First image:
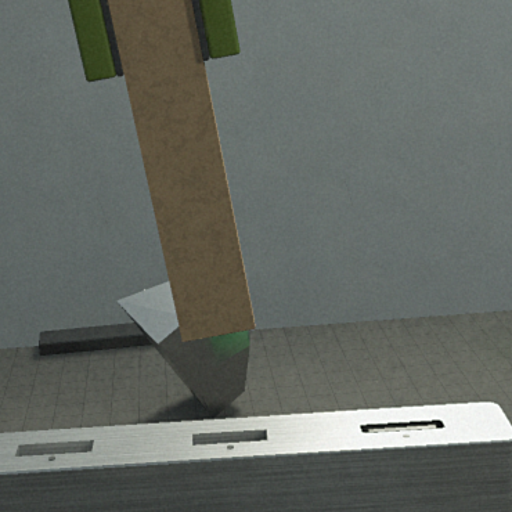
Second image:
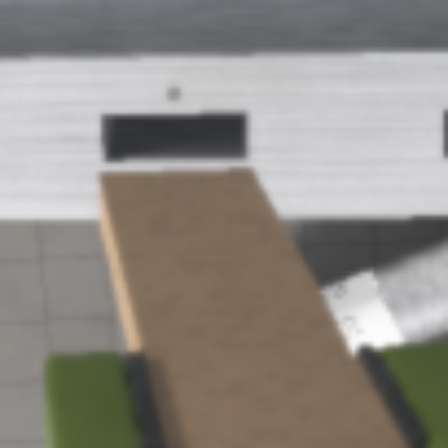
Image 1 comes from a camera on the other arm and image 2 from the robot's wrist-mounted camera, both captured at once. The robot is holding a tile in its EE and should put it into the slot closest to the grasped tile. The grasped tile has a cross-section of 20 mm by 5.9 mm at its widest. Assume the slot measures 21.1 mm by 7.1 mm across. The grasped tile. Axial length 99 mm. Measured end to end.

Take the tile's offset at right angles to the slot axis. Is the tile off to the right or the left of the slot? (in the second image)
It's off to the right.
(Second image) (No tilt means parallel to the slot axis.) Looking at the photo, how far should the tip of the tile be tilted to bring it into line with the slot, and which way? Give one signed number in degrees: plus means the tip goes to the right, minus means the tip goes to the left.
8°
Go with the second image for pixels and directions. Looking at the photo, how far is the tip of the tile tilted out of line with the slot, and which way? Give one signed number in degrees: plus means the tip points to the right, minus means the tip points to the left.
-8°
